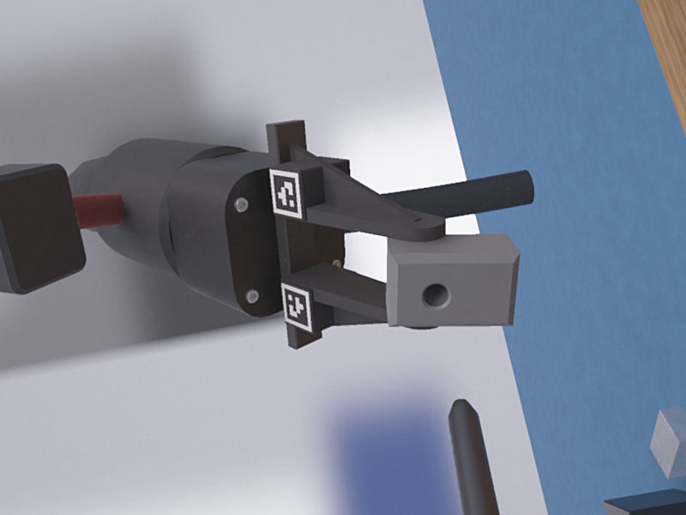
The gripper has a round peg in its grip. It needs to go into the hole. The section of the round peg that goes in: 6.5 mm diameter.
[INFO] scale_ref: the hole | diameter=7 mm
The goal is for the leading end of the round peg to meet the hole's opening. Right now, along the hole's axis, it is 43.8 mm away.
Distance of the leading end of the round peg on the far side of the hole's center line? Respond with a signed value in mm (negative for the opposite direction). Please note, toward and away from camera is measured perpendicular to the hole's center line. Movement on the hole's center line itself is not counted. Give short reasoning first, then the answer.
Leading end at (460, 404), hole at (436, 296)
Gap along the axis ≈ 43.8 mm
Pushed straight in, it lands at (435, 312)
Its miss has a component of 14.8 px farther from the camera
Scale that way ≈ 3.22 px/mm
Offset = 14.8 / 3.22 = 4.6 mm
Final answer: +4.6

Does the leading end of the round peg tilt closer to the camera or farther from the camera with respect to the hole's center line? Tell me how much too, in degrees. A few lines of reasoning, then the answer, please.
If it were straight, the round peg would be seen about 36° from end-on
It's seen about 47° from end-on
Its tail end leans 47 - 36 = 11° farther from the camera, so its leading end points closer to the camera
Final answer: closer, 11°

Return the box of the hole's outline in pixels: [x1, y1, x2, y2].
[423, 285, 449, 307]

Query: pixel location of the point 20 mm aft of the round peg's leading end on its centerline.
(475, 484)

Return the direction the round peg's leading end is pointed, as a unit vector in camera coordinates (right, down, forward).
[0.03, -0.53, 0.85]

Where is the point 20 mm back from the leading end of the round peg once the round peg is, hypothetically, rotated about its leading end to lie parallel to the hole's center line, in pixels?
(478, 469)
